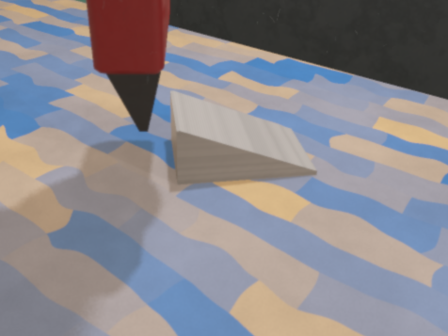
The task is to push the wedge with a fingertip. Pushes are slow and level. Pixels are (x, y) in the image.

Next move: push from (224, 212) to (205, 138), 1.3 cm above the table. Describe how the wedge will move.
It slides, and turns clockwise by about 35° (seen from above).
